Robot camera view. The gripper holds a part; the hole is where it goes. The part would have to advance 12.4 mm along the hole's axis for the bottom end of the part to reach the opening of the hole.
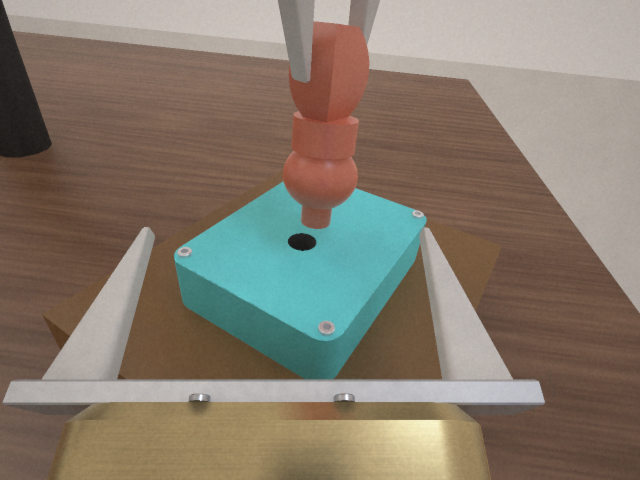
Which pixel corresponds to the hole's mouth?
(302, 241)

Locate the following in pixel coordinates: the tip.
(315, 222)

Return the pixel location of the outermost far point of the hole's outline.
(302, 233)

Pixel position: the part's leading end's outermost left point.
(301, 221)

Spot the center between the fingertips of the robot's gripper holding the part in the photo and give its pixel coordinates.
(328, 73)

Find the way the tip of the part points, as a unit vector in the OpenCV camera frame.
[-0.10, 0.88, 0.47]

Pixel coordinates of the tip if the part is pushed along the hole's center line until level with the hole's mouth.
(313, 245)

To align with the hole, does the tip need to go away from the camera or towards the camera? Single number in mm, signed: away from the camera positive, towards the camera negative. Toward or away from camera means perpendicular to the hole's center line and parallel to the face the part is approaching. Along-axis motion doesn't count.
2.3

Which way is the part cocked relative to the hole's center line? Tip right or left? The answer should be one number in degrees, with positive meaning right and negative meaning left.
-1

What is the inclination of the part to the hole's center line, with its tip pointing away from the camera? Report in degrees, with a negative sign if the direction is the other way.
-9

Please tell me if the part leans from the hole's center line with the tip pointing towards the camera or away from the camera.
Towards

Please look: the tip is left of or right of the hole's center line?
Right

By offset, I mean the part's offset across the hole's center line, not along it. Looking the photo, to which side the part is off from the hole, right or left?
Right
